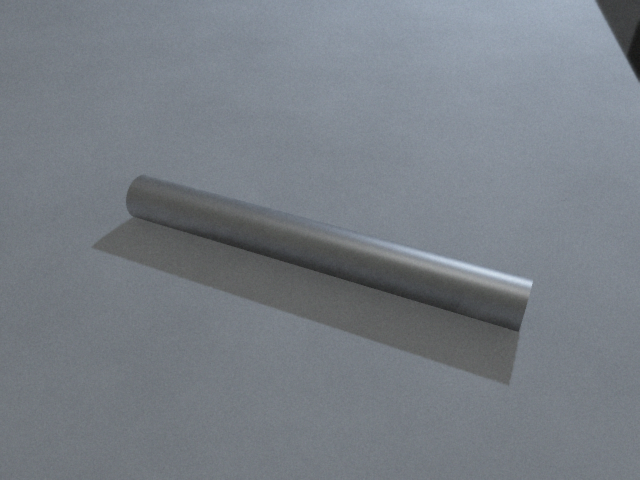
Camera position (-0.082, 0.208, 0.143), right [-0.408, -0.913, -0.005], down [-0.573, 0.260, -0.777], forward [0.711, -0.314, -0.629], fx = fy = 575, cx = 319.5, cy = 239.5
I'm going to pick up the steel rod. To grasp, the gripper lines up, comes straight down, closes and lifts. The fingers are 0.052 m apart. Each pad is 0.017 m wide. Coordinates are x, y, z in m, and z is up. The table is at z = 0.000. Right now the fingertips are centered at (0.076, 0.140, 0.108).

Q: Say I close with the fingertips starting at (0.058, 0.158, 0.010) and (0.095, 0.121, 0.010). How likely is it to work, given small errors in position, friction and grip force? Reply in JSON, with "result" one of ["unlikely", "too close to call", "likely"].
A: {"result": "likely"}
